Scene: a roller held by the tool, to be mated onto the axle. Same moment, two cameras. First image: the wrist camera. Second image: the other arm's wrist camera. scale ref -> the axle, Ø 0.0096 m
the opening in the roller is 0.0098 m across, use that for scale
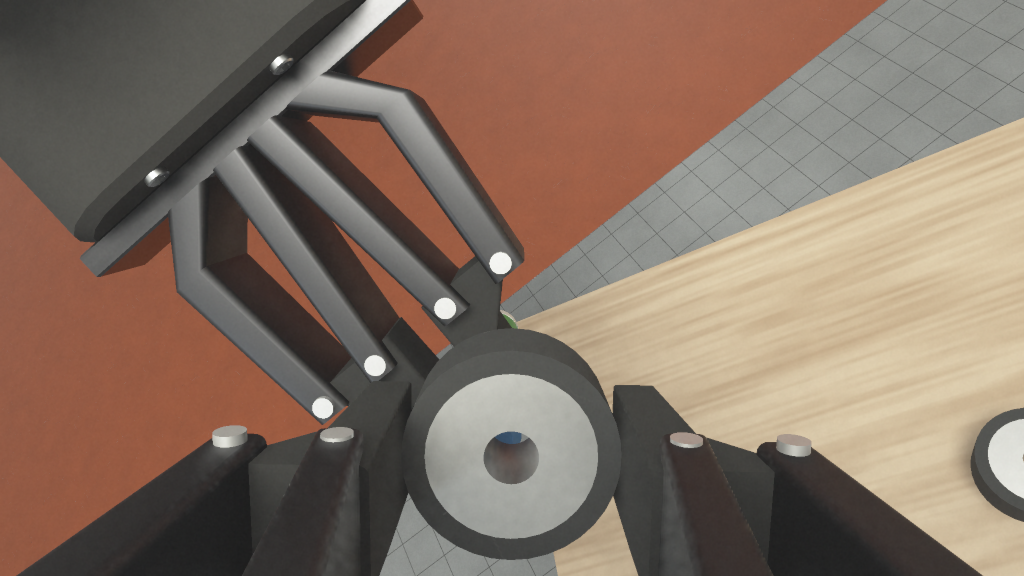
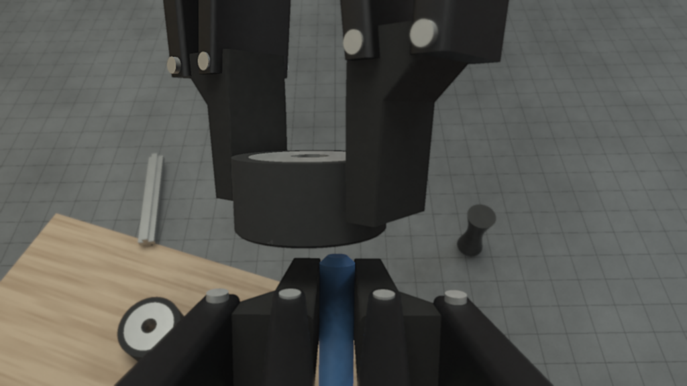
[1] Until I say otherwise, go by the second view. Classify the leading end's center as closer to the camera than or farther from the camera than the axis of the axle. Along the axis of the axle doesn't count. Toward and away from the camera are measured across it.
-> Closer
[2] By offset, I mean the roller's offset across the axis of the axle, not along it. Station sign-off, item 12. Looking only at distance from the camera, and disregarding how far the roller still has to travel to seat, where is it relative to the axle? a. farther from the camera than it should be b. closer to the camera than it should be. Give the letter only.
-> b
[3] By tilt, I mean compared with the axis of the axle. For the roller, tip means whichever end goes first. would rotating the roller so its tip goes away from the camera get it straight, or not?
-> no
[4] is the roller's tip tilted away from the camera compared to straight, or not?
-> yes
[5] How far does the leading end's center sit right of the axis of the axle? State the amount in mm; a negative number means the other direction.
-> -7
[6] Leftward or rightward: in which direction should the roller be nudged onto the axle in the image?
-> Rightward
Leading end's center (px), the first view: (511, 421)
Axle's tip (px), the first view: (500, 439)
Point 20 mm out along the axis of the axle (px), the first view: (501, 486)
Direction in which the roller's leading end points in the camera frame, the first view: [0.01, -0.16, 0.99]
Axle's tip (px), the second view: (337, 255)
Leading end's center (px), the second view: (311, 228)
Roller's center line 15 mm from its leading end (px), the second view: (310, 170)
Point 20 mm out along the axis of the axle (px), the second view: (338, 182)
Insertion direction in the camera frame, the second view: [-0.01, 1.00, 0.09]
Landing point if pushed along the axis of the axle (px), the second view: (311, 259)
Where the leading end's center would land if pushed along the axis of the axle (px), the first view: (510, 405)
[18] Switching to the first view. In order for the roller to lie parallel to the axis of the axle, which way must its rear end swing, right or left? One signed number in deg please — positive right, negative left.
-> 2
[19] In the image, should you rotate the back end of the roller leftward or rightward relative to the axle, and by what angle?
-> Rightward, 2°
